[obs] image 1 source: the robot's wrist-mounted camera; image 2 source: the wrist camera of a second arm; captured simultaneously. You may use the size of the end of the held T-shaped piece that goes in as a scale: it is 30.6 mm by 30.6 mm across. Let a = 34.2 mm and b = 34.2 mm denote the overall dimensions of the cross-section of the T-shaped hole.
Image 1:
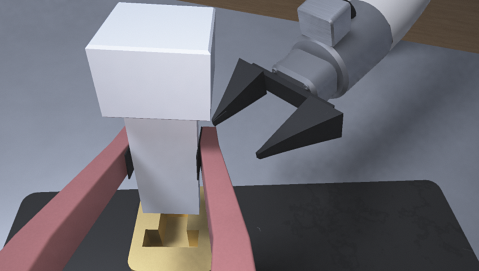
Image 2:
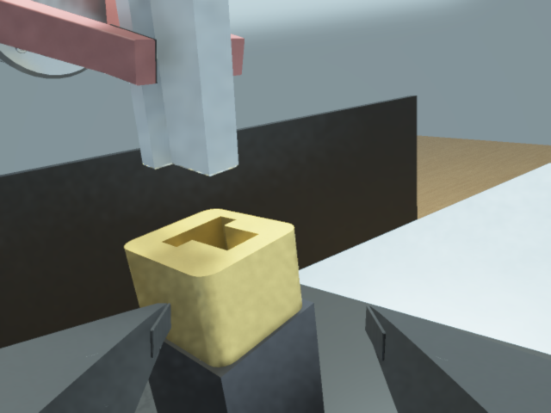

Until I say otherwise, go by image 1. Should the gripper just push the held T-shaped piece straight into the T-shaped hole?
Not yet. Swing the held T-shaped piece's back end 3.5 deg left and 7.6 deg to the near side, pivoting on its leading end. Move the held T-shaped piece 4.5 mm left. Then push it straight in.
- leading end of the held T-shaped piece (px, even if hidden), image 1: [174, 193]
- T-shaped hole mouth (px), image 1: [173, 221]
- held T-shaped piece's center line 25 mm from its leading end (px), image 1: [172, 162]
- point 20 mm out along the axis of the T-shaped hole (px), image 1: [169, 206]
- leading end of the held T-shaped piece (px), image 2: [198, 163]
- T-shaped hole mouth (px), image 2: [216, 234]
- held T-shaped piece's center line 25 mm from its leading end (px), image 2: [191, 99]
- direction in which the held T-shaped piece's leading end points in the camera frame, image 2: [0.02, 0.91, 0.42]
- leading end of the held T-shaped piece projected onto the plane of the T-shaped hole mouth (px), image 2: [212, 238]
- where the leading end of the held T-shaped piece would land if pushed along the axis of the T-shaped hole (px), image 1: [179, 219]
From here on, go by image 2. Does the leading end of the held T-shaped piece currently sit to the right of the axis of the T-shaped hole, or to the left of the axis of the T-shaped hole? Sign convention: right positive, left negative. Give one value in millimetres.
-2.3
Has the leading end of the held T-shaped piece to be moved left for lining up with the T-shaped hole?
no
